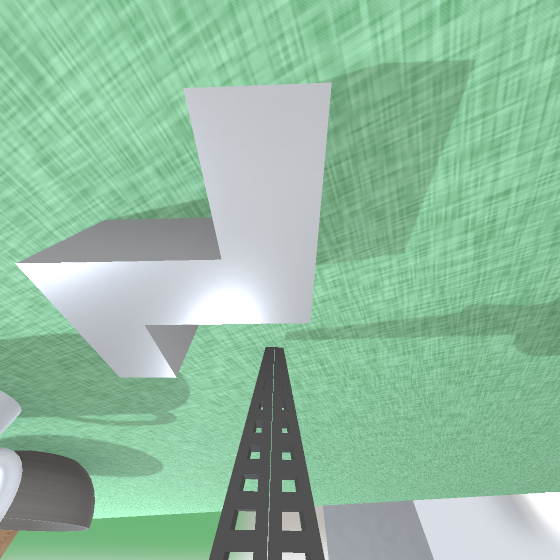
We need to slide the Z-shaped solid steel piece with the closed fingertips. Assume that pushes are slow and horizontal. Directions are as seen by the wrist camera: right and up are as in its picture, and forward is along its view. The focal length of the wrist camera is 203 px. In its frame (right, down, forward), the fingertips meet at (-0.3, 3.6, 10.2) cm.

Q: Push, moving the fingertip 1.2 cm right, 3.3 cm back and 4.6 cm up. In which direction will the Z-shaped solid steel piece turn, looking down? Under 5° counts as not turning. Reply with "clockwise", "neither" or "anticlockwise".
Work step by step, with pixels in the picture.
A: The push goes from (274, 350) to (307, 249).
In the picture, it goes mostly up.
The center of mass is at (197, 266). Projected to the push's height, it's at (204, 255).
The push's line passes right of the center of mass.
Pushing up, right of the center of mass, turns it counterclockwise.
Answer: anticlockwise

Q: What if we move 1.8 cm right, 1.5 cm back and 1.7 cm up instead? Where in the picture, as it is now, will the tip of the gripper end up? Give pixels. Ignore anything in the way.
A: (315, 323)

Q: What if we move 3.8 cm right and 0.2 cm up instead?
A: (349, 346)
